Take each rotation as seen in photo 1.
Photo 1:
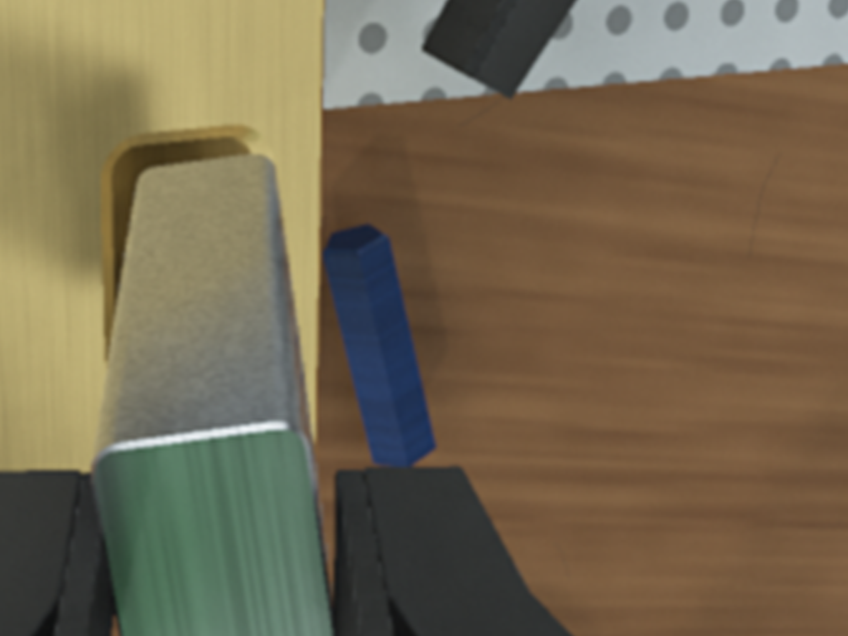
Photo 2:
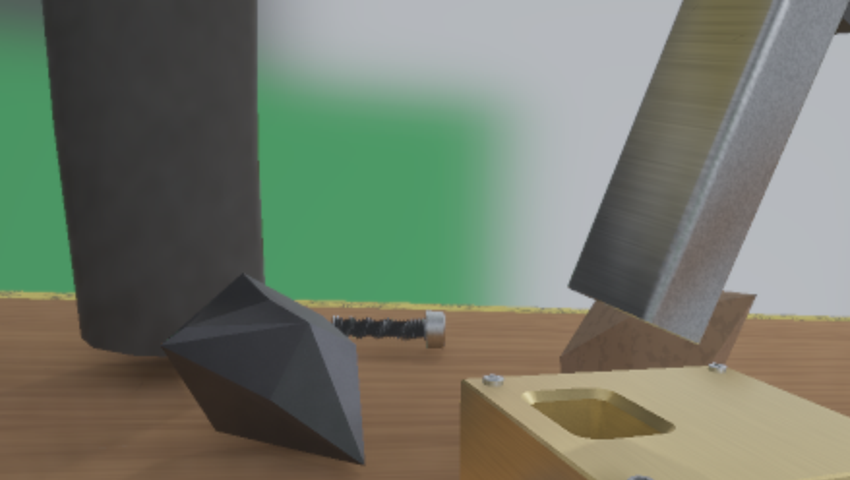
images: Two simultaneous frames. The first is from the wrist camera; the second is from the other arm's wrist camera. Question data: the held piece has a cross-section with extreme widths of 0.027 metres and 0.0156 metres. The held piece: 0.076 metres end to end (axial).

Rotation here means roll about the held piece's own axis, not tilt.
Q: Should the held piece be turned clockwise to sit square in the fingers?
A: Yes
